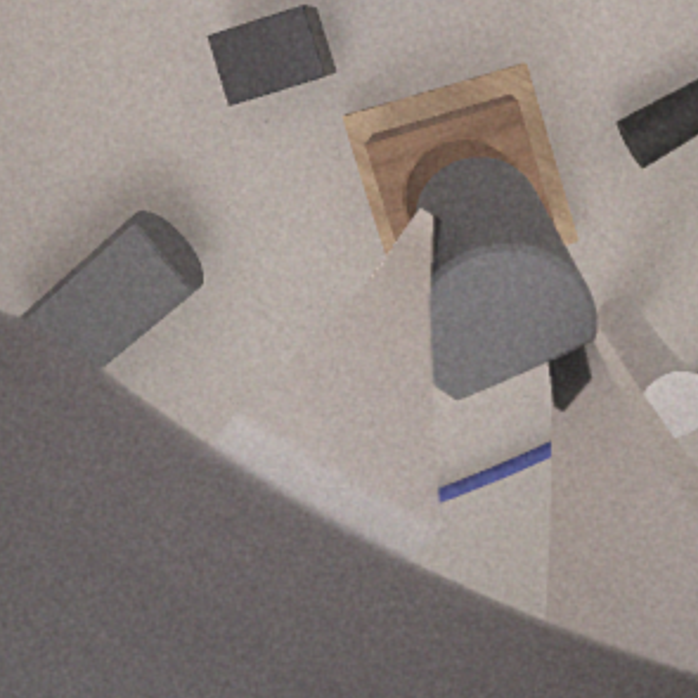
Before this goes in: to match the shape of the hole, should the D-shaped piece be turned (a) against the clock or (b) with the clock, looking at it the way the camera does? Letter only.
b
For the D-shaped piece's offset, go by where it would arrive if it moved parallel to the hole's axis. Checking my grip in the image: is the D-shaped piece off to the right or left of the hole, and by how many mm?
Right, 3 mm
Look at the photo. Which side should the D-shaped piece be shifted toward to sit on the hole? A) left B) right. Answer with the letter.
A
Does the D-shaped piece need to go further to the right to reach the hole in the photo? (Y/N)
N
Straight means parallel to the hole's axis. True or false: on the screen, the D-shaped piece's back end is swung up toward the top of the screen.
False
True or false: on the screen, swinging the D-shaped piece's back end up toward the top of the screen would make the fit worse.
False
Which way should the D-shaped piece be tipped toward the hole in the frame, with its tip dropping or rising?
dropping
